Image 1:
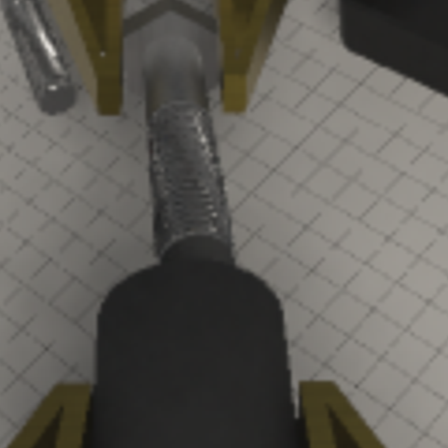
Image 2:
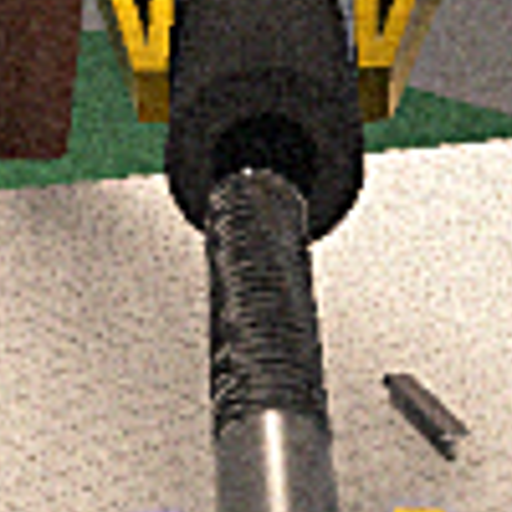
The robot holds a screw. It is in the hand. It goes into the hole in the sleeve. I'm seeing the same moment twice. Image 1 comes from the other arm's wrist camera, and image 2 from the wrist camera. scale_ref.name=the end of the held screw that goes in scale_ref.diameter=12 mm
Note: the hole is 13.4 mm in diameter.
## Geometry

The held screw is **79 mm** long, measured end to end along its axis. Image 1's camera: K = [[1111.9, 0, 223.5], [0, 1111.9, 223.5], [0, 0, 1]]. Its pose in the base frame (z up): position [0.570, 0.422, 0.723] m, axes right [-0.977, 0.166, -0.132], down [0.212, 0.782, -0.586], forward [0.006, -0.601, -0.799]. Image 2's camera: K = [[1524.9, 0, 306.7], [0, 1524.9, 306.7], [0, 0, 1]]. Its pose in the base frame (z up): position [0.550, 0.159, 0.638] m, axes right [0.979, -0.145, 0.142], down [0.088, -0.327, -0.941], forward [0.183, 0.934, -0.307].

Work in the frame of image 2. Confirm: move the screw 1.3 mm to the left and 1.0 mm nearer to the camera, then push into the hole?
No. That move goes the wrong way. Swing the screw's rear end 2 degrees to the left and 11 degrees nearer to the camera, pivoting on its leading end. Shift the screw 1.3 mm to the right and 1.0 mm nearer to the camera. Then slide it straight in.
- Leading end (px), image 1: (197, 265)
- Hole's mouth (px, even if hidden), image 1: (190, 322)
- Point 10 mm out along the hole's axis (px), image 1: (188, 268)
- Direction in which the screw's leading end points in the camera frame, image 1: [0.09, 0.54, -0.84]
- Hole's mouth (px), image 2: (265, 164)
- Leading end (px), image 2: (254, 210)
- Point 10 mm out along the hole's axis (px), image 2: (265, 197)
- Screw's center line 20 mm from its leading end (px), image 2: (263, 317)
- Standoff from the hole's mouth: 11.5 mm
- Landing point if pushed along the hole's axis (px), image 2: (255, 172)
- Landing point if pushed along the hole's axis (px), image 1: (200, 326)
